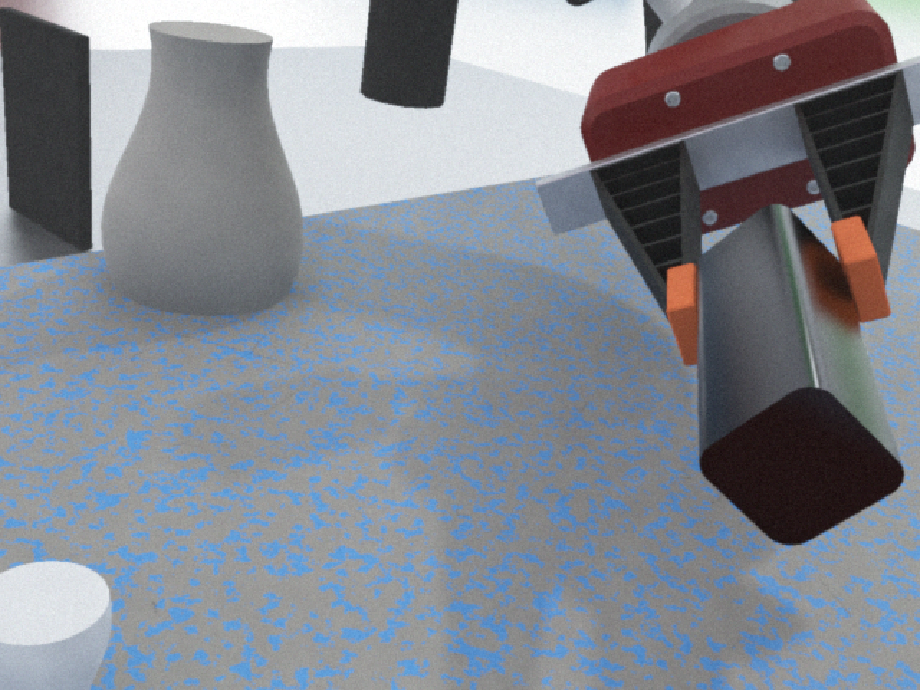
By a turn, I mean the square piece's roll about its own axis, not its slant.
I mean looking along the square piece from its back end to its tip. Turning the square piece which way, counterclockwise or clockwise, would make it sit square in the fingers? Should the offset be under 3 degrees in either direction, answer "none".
Counterclockwise
